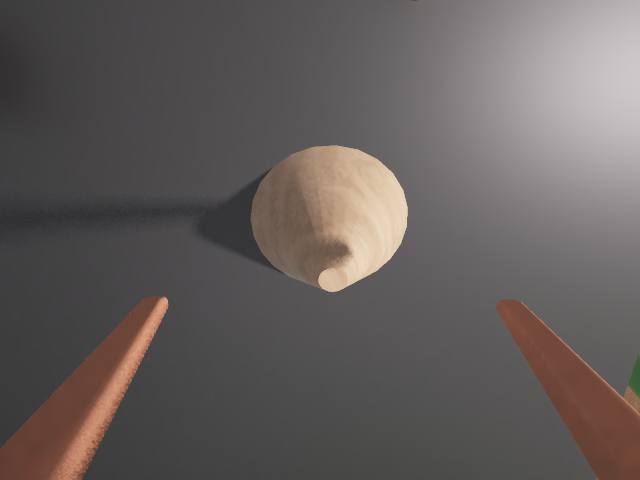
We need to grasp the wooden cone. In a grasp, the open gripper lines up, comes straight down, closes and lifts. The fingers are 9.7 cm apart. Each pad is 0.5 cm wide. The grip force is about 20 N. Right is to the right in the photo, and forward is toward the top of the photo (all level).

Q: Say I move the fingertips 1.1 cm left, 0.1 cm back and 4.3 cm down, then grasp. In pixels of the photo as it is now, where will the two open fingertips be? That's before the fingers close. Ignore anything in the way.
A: (176, 234) and (423, 237)

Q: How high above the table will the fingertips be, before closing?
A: 3.3 cm

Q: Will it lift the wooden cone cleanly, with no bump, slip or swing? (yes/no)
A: no

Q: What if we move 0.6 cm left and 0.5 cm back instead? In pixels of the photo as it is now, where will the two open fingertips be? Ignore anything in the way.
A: (152, 315) and (474, 317)

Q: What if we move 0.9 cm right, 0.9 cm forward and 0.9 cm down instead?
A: (203, 258) and (522, 261)

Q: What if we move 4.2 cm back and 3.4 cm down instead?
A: (214, 328) and (441, 330)

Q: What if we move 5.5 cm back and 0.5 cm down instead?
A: (201, 408) and (457, 409)

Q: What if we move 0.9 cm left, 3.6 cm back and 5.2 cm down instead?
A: (202, 291) and (413, 293)

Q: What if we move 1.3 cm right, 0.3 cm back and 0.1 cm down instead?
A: (213, 308) and (536, 310)
